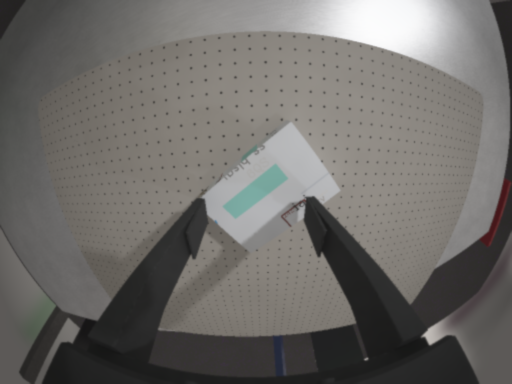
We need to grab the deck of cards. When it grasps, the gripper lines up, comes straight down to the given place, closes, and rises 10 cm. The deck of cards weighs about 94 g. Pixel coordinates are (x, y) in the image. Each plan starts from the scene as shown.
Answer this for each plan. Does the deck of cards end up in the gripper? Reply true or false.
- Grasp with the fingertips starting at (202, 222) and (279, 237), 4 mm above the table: false
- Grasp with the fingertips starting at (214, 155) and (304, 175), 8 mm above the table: false
